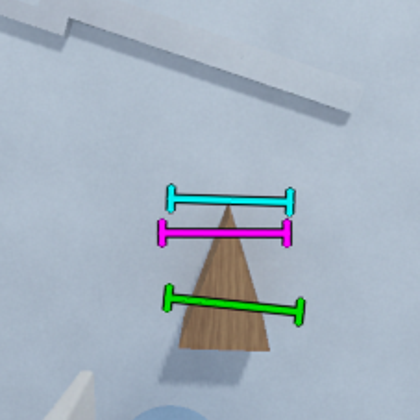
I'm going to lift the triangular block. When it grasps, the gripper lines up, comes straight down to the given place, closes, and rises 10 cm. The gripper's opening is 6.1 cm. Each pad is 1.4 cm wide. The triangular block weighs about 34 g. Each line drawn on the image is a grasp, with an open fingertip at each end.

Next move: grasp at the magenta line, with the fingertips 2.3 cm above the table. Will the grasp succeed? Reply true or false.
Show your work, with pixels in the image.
Open fingertips: (162, 232) and (286, 233)
Way in: clear.
The fingers overlap it by 1.7 cm from their tips.
Width at the pads: 1.2 cm
Once gripped, the pads press on it about 20° from head-on.
Weight: about 34 g
Center of mass: (225, 292), 3.1 cm horizontally from the middle of where it's gripped
The pads can hold that.
Answer: true
